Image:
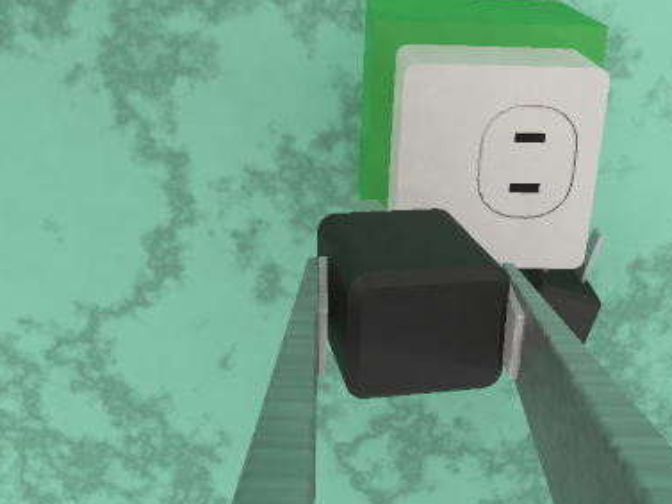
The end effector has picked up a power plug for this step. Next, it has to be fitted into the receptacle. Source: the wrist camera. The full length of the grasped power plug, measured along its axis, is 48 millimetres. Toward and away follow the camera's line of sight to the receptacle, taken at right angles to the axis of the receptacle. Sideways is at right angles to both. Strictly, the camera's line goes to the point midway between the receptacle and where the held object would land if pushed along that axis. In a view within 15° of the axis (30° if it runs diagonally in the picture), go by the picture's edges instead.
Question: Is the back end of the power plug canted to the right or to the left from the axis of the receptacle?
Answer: right

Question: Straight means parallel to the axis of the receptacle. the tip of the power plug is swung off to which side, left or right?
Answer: left

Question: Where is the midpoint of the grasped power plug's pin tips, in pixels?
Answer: (362, 230)

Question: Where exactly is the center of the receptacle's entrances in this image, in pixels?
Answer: (527, 163)

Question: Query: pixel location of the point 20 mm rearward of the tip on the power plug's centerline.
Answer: (386, 267)

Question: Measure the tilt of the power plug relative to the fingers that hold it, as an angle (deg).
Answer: 11

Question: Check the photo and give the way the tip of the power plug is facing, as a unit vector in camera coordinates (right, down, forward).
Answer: [-0.18, -0.24, 0.95]

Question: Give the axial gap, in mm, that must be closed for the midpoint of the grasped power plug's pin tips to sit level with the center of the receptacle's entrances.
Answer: 19 mm

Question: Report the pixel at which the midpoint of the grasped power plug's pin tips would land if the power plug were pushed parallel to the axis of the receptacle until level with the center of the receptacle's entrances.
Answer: (359, 197)

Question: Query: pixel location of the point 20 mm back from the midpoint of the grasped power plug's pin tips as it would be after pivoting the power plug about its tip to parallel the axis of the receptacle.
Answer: (367, 274)

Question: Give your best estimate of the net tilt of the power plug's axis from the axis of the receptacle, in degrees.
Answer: 11

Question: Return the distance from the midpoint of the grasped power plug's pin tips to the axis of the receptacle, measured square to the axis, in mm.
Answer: 40
